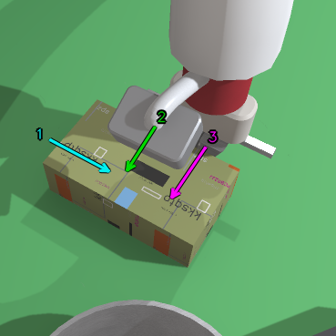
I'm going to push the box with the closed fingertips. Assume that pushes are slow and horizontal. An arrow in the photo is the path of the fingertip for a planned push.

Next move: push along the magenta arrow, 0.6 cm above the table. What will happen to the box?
It slides, and turns clockwise by about 15° (seen from above).
